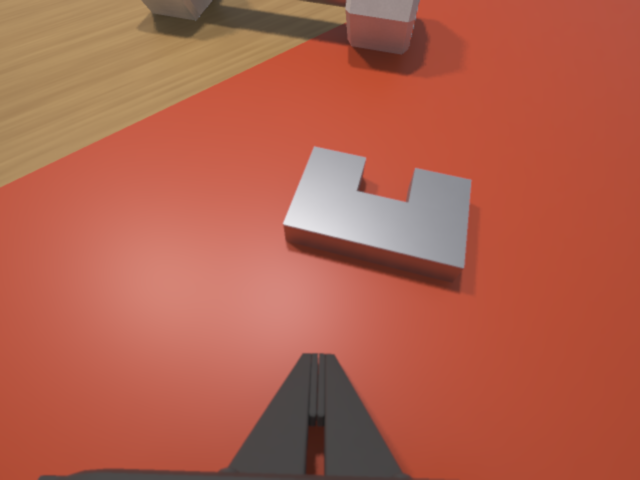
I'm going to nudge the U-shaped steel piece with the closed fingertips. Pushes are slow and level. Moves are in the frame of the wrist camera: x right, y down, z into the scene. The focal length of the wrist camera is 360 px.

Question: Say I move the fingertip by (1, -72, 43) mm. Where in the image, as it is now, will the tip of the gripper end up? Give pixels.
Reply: (320, 173)

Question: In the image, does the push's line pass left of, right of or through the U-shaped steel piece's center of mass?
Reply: Left of it

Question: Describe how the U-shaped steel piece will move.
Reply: It slides, and turns clockwise by about 45° (seen from above).
